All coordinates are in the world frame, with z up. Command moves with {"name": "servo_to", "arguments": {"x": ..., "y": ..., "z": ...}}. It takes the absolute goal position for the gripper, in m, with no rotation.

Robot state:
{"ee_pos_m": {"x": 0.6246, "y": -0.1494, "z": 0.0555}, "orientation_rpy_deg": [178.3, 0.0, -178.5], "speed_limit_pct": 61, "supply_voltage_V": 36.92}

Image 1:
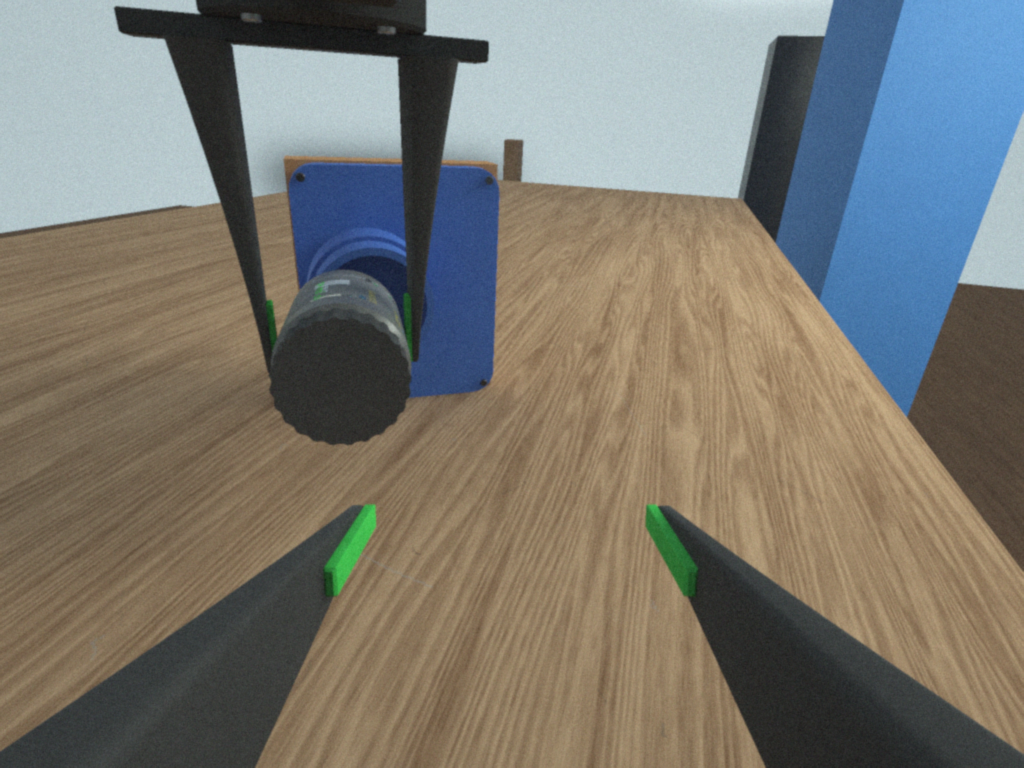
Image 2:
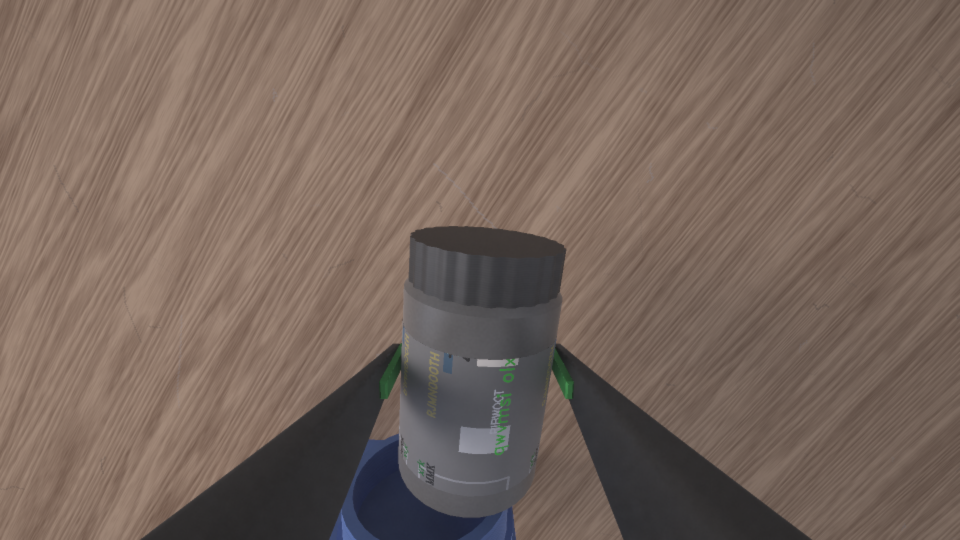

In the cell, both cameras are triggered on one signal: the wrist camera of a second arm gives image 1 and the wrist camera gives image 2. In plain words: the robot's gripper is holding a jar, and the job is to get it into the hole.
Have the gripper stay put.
{"name": "servo_to", "arguments": {"x": 0.6246, "y": -0.1494, "z": 0.0555}}
